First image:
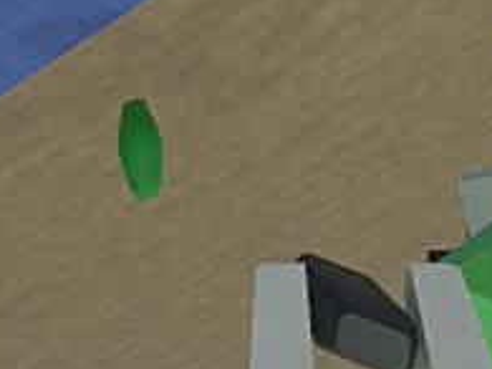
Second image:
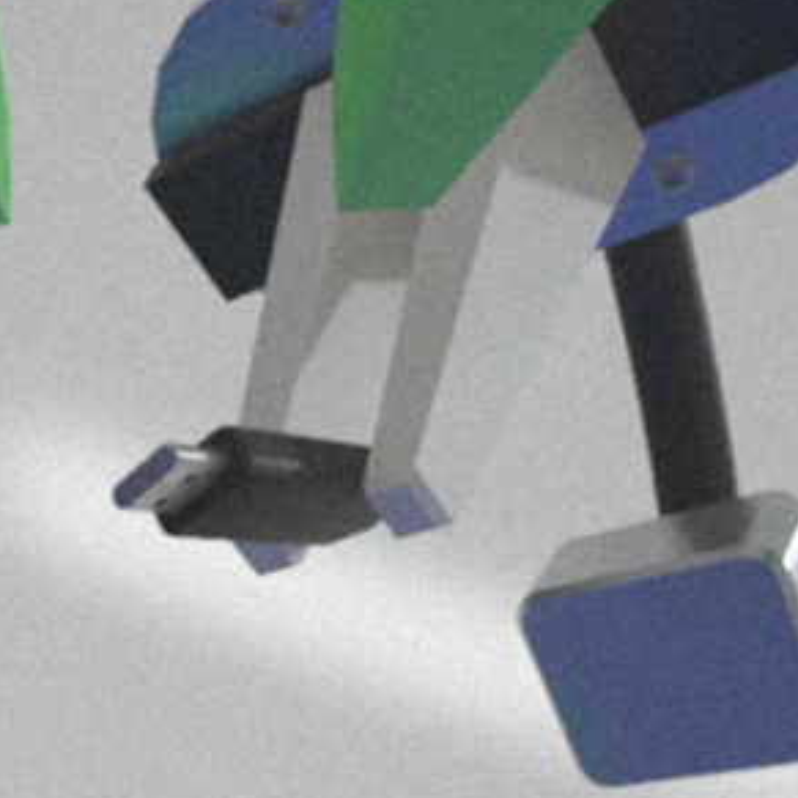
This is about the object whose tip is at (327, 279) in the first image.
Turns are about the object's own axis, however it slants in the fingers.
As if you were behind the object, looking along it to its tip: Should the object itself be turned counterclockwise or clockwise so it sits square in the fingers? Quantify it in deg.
Counterclockwise, 18.5 deg

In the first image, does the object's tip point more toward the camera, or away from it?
Away
